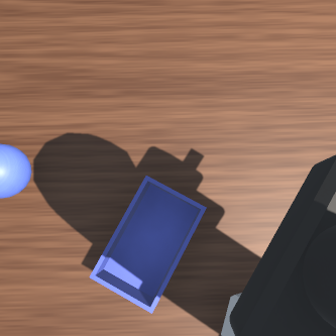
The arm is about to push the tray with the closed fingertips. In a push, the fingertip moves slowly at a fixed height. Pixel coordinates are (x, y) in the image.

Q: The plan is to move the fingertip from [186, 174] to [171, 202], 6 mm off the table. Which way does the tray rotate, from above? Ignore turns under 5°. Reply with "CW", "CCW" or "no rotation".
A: no rotation
